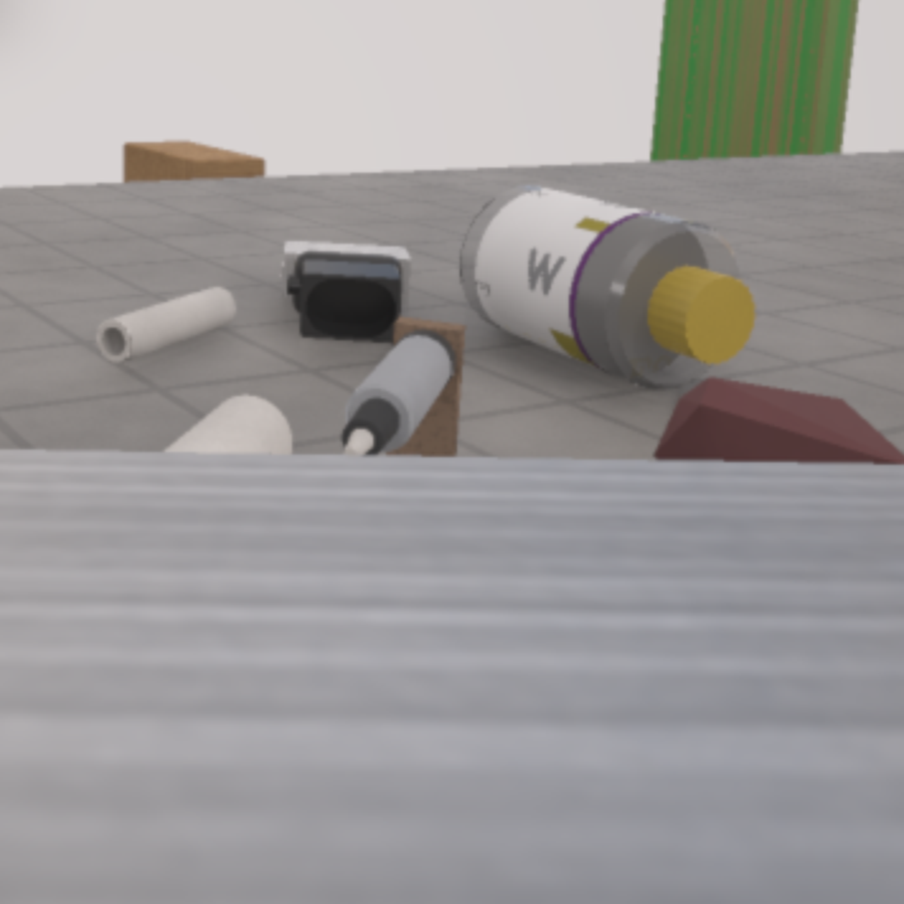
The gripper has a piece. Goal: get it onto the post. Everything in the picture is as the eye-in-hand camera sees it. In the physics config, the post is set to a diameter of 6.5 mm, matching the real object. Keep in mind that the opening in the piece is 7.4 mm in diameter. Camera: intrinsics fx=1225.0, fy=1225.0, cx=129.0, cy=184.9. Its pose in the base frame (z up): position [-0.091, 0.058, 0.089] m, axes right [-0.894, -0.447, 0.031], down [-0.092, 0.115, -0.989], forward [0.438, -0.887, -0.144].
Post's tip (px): (350, 455)
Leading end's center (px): (251, 437)
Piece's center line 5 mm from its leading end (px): (238, 449)
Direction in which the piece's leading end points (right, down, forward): [0.41, -0.12, 0.90]
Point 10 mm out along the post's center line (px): (330, 480)
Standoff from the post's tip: 12.1 mm
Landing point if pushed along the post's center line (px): (279, 410)
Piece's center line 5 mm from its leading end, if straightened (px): (238, 449)
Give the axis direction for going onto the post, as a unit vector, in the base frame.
[0.04, -1.00, 0.00]
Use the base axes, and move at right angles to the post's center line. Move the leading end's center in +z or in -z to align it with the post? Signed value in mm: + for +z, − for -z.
-4.5
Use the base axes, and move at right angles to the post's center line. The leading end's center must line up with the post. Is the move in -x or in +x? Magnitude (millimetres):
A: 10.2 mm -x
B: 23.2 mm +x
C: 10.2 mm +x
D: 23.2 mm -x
A
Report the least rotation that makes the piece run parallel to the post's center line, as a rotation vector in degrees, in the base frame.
[0, 0, 0]
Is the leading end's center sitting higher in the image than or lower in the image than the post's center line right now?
Higher
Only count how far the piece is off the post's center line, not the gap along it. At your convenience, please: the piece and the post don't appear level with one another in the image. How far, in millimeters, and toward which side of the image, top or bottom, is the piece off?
Toward the top, 4.9 mm
